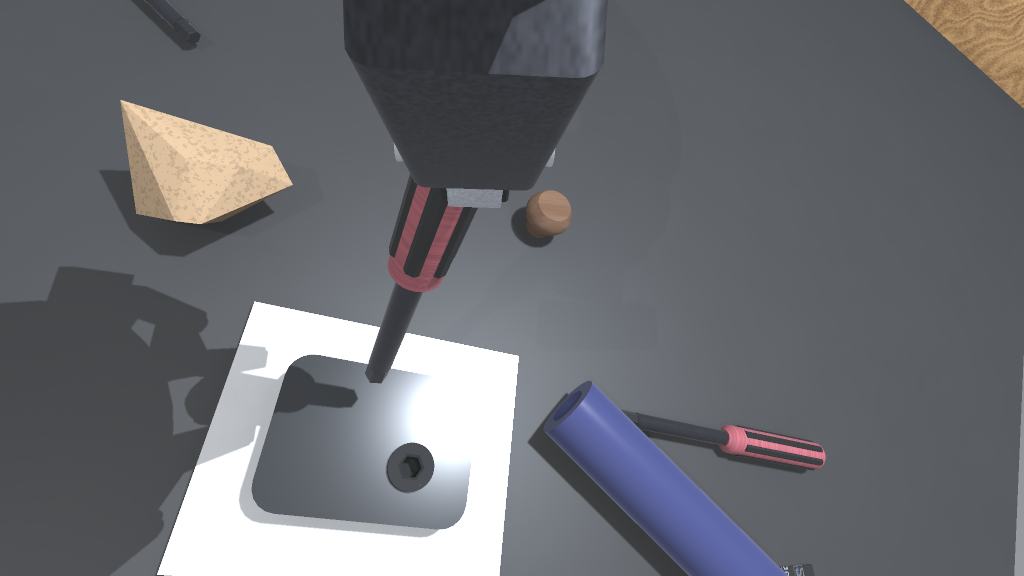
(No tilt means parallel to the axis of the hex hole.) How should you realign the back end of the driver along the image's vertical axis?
Tilt it down
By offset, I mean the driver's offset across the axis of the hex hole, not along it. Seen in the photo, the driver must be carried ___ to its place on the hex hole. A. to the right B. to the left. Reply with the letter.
A
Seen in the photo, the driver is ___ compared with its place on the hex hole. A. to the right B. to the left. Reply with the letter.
B
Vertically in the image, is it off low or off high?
High
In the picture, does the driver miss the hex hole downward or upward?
It misses upward in the picture.
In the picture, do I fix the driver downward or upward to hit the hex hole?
Fix it downward in the picture.
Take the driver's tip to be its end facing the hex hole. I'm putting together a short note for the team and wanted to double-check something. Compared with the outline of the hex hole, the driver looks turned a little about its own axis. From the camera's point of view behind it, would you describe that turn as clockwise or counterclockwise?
Counterclockwise
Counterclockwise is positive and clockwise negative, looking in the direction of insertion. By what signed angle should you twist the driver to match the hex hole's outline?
-7°
